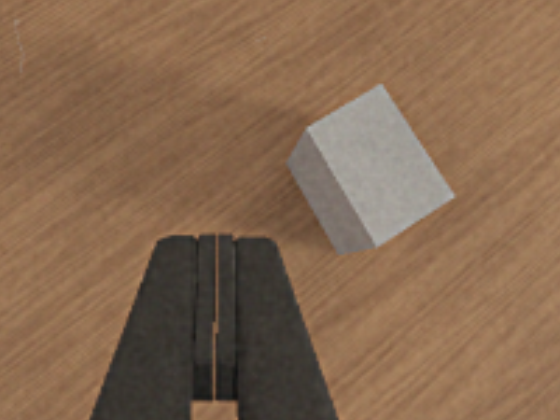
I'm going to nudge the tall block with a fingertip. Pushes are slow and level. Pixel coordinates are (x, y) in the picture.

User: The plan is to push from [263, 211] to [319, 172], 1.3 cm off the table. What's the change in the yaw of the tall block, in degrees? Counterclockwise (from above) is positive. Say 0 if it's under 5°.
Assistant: -14

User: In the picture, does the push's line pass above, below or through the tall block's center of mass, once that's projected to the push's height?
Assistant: Above it

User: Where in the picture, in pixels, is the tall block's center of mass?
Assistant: [358, 177]

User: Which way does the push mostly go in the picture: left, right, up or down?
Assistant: right
